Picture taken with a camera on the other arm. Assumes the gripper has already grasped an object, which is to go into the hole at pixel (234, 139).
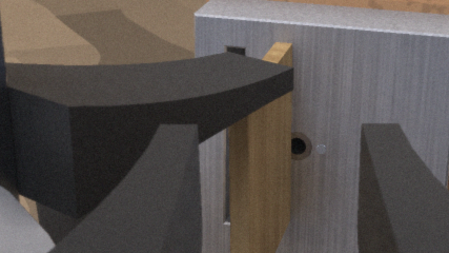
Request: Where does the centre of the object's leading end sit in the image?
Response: (283, 133)
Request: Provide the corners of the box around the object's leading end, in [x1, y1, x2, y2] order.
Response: [274, 41, 292, 219]
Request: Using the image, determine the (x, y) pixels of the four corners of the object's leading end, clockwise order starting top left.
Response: (275, 41), (292, 43), (290, 219), (274, 218)
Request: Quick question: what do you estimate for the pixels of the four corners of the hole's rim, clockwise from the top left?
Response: (226, 47), (245, 49), (242, 224), (224, 222)
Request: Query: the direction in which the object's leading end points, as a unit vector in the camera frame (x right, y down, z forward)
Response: [0.22, -0.36, 0.90]
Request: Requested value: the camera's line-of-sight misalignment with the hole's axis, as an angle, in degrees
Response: 26°
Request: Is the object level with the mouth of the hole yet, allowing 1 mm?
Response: Yes
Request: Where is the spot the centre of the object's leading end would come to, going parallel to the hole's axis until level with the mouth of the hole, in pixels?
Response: (283, 133)
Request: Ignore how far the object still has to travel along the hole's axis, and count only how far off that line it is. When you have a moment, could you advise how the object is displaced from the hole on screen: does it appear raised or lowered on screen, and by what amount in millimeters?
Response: Raised, 2.2 mm
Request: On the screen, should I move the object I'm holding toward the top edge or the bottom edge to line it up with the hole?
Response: bottom
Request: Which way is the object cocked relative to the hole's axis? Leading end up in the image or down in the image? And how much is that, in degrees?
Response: 0°
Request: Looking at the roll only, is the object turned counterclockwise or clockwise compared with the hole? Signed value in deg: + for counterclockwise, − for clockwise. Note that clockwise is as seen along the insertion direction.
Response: 1
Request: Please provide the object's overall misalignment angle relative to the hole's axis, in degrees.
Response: 0°
